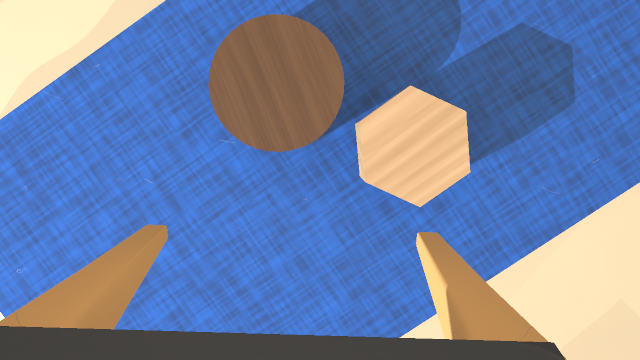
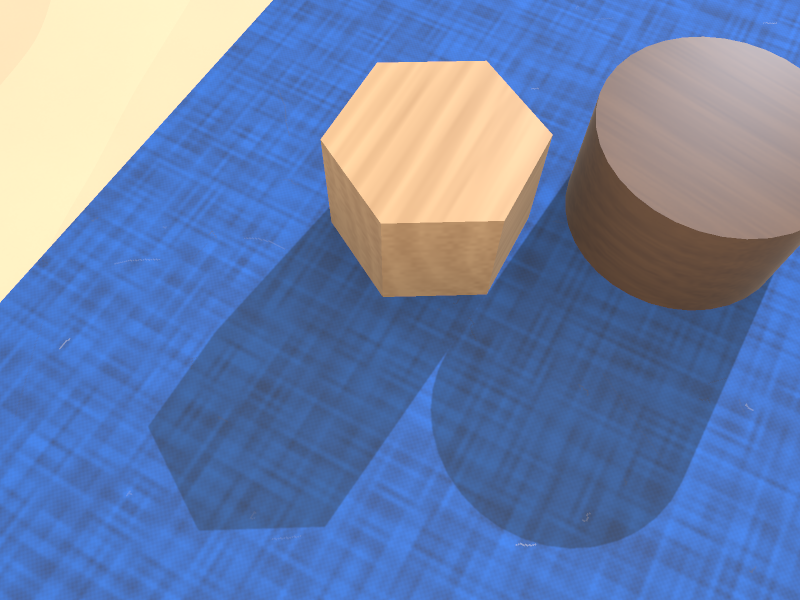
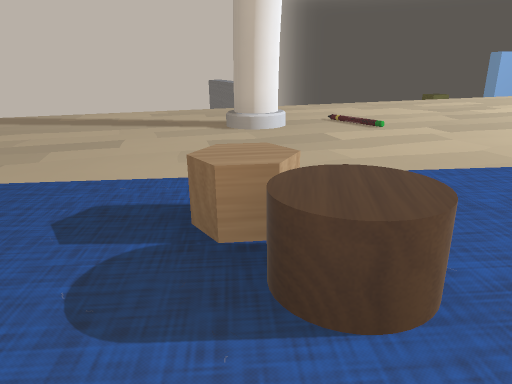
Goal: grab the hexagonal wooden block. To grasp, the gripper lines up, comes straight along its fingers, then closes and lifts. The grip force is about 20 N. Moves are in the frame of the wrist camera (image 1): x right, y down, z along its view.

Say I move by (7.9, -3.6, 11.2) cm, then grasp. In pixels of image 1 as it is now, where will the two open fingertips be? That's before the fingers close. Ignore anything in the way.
(378, 143) and (520, 146)

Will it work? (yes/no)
no

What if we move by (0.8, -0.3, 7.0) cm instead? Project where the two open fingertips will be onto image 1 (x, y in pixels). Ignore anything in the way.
(234, 208) and (403, 212)

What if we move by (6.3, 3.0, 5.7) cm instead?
(357, 286) and (537, 291)
